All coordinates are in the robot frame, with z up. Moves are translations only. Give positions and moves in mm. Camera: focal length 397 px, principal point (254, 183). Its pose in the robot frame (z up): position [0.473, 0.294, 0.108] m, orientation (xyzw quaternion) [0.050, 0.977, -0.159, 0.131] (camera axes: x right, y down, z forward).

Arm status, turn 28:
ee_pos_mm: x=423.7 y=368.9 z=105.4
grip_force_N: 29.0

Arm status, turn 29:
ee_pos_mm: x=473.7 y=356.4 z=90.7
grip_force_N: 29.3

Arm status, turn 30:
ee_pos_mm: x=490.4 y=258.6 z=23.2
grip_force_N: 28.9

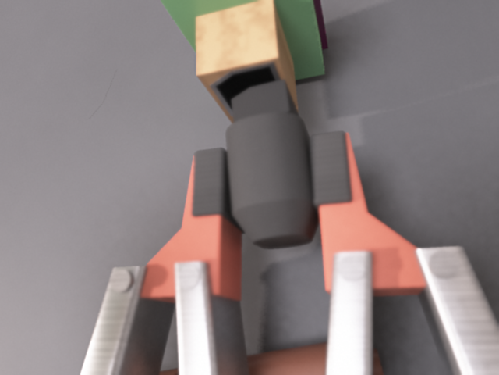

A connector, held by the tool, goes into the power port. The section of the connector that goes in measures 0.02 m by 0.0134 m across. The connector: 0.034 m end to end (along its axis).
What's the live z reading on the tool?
23.2 mm
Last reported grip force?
28.9 N
